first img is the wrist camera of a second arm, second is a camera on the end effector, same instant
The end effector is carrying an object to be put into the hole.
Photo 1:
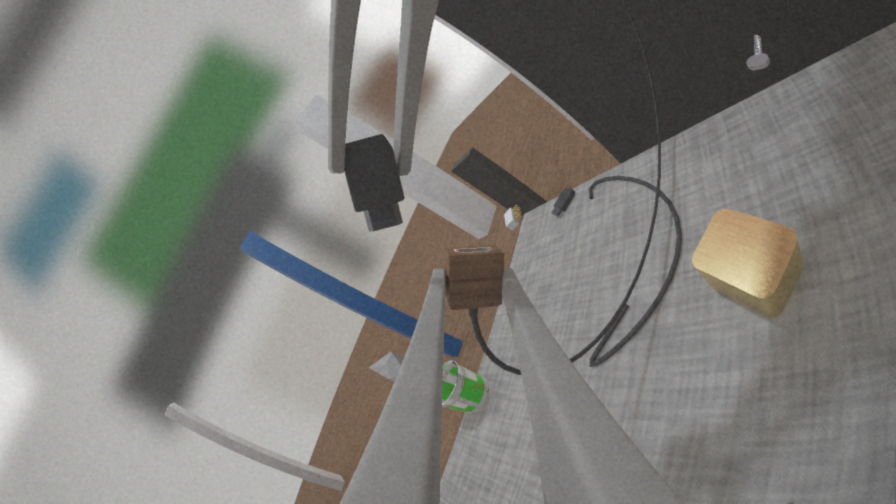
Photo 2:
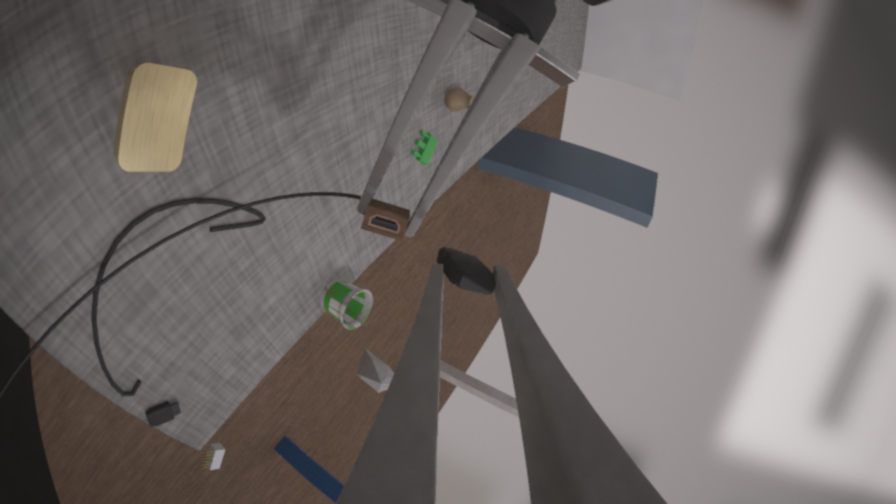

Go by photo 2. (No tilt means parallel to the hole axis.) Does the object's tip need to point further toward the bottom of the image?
Yes

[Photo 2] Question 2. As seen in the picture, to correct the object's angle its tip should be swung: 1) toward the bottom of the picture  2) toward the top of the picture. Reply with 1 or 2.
1

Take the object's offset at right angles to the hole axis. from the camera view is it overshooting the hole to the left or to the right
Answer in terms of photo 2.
to the right

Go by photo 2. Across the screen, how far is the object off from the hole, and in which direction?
32.4 mm to the right

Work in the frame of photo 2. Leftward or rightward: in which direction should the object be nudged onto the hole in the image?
Leftward

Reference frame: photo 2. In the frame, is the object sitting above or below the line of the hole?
Below

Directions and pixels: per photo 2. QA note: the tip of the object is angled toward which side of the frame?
Left

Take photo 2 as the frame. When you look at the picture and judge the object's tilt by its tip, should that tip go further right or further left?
The tip should go further right.
